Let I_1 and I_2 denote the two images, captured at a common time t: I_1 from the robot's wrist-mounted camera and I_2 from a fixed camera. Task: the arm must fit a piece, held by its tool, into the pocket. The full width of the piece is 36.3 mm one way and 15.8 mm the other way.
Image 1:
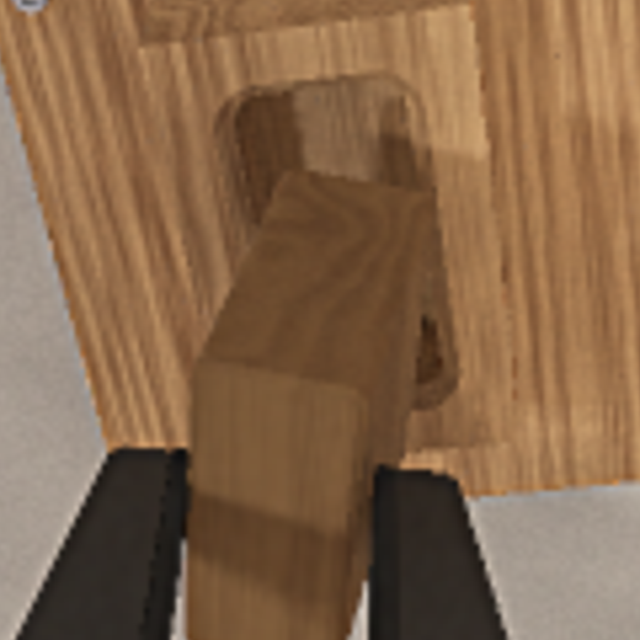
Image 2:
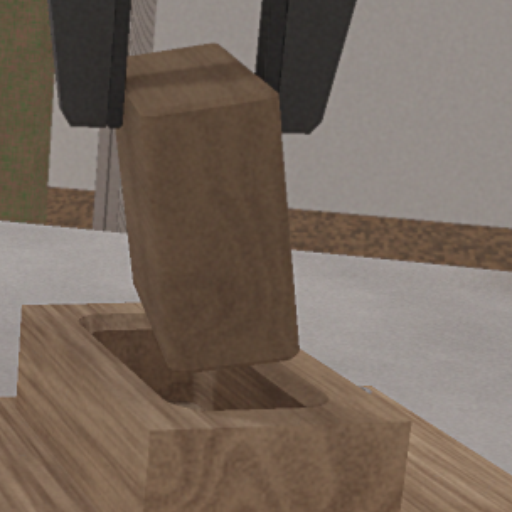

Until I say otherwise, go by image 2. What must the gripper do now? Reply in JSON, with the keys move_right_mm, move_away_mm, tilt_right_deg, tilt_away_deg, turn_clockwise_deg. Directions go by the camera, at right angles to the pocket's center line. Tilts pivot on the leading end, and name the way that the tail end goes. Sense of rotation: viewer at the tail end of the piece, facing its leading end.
{"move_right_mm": -1.7, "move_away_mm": 3.5, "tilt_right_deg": 10, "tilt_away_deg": 6, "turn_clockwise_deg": -13}
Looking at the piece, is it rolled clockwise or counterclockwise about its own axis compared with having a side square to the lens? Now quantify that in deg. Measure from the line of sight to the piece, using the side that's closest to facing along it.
Counterclockwise, 8 degrees
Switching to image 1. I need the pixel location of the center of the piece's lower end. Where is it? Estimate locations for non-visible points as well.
(346, 322)
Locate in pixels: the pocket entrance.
(342, 257)
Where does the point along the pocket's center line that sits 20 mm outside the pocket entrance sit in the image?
(337, 364)
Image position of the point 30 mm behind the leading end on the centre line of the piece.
(277, 508)
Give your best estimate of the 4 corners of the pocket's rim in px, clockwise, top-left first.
(228, 107), (402, 86), (445, 394), (288, 410)
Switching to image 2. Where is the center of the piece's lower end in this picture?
(209, 318)
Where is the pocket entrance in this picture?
(193, 356)
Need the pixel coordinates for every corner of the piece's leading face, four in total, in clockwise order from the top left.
(137, 284), (237, 270), (296, 359), (176, 375)
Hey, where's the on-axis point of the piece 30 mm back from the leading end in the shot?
(187, 100)
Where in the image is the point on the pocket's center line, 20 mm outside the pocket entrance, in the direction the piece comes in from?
(206, 214)
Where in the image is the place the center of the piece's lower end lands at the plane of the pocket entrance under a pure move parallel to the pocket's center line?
(205, 365)
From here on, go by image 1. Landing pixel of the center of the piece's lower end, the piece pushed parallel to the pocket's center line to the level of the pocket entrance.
(348, 288)
